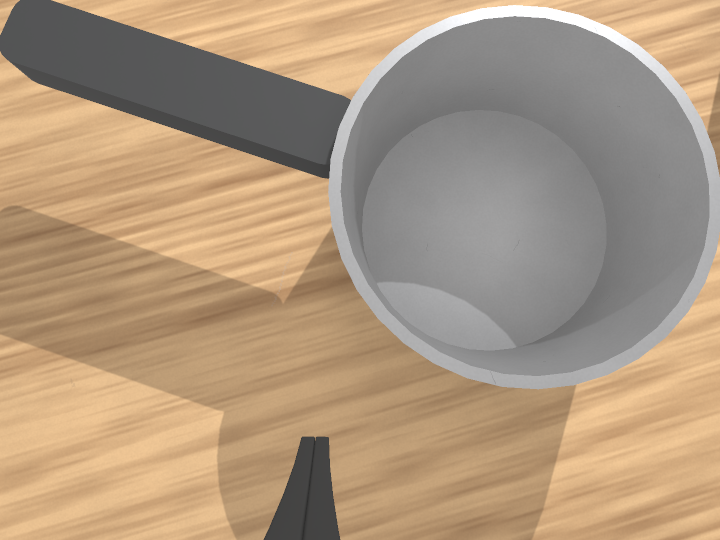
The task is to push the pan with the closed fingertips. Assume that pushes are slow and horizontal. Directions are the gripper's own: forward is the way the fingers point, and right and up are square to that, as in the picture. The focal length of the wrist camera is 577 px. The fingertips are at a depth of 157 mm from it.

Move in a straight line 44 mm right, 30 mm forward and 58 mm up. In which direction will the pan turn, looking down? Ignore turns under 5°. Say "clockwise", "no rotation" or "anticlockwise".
no rotation

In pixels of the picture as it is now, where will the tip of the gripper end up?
(473, 225)

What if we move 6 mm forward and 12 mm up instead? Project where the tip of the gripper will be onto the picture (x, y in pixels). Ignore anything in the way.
(317, 406)
